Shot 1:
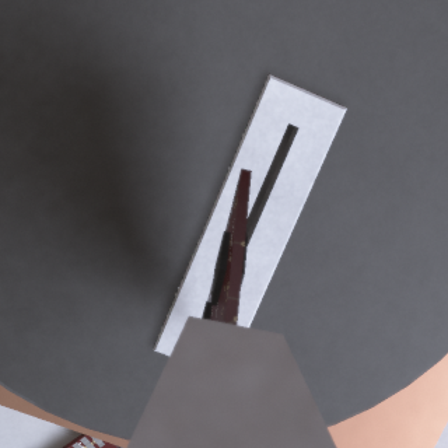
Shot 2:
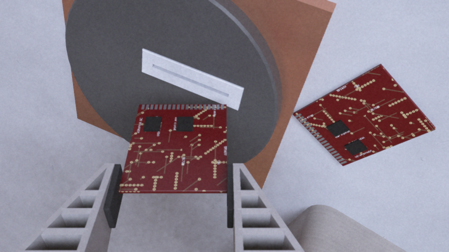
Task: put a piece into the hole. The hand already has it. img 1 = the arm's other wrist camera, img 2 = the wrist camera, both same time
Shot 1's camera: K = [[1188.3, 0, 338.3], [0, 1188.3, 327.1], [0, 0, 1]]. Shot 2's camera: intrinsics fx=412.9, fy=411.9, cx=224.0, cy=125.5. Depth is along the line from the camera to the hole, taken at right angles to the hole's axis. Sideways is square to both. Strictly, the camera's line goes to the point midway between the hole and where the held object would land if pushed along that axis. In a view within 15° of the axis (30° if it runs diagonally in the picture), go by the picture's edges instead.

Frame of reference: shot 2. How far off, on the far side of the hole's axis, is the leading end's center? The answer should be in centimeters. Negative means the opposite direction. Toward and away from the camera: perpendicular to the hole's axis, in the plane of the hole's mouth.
0.20
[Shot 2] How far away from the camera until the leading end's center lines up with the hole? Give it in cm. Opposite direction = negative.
-0.20
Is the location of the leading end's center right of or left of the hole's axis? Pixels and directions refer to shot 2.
Right
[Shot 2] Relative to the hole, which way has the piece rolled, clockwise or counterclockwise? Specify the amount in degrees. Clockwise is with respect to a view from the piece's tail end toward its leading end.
10° counterclockwise
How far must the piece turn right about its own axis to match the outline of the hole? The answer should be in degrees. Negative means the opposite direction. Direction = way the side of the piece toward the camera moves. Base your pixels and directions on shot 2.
10
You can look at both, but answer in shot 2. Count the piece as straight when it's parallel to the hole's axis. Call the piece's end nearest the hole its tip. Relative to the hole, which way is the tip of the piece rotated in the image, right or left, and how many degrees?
Left, 18 degrees
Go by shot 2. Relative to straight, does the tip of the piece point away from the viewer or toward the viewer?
away
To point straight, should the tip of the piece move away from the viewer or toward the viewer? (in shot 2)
toward
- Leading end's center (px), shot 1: (220, 268)
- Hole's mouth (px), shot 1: (247, 233)
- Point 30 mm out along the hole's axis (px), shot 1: (251, 292)
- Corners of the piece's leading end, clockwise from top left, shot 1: (241, 168), (251, 170), (202, 356), (193, 354)
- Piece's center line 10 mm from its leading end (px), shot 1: (215, 310)
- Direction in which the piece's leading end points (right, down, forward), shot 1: [0.00, -0.67, 0.74]
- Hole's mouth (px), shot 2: (190, 80)
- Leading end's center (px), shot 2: (183, 105)
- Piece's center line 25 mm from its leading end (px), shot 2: (178, 143)
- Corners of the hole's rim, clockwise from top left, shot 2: (152, 63), (228, 94), (228, 97), (152, 67)
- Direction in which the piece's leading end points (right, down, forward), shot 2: [0.00, -0.67, 0.74]
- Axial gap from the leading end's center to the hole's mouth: 1.37 cm
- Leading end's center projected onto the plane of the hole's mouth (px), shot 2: (195, 88)
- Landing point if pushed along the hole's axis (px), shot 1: (220, 243)
